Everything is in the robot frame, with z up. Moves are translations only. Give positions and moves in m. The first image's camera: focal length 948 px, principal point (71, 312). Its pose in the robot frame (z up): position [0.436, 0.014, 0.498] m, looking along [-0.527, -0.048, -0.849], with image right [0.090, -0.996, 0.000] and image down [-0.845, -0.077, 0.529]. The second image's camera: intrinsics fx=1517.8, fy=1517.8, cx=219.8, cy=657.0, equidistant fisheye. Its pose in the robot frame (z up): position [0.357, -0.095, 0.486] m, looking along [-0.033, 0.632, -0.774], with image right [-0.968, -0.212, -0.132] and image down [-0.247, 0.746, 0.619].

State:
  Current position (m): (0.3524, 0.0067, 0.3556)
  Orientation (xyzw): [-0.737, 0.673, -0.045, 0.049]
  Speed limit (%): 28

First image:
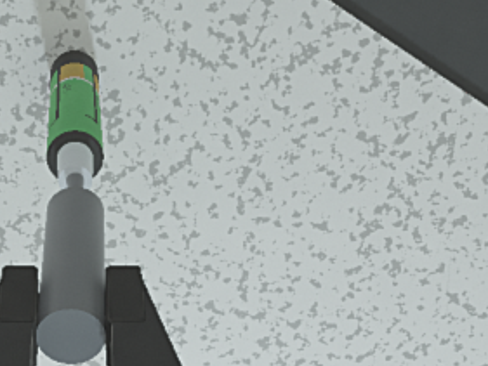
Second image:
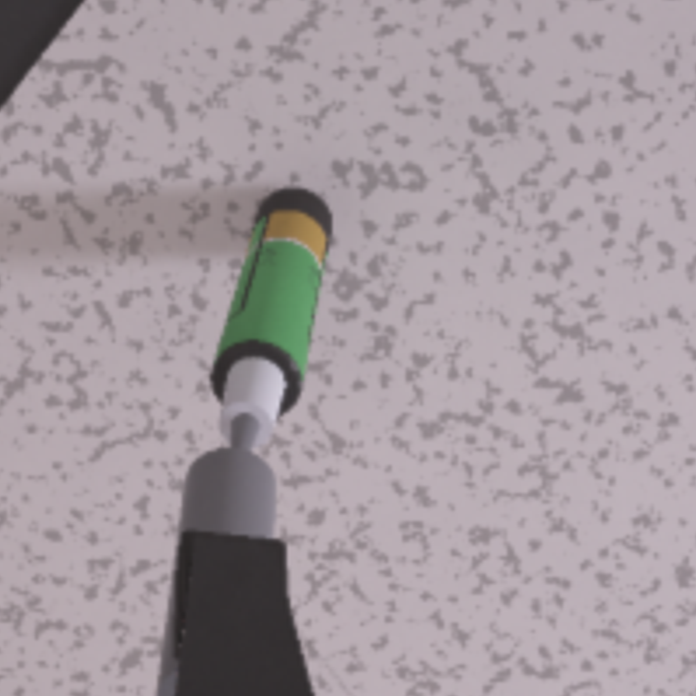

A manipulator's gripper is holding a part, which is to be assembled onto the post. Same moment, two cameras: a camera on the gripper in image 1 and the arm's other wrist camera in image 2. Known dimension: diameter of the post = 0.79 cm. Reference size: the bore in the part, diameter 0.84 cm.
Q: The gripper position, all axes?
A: (0.3524, 0.0067, 0.3556)
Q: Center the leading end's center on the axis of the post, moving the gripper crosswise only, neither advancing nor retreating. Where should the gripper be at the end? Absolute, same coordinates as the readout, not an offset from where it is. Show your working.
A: Now at (0.3524, 0.0067, 0.3556)
Move by (-0.0001, 0.0000, 0.0000)
x: 0.3524 - 0.0001 = 0.3523
y: 0.0067 + 0.0000 = 0.0067
z: 0.3556 + 0.0000 = 0.3556
Answer: (0.3523, 0.0067, 0.3556)
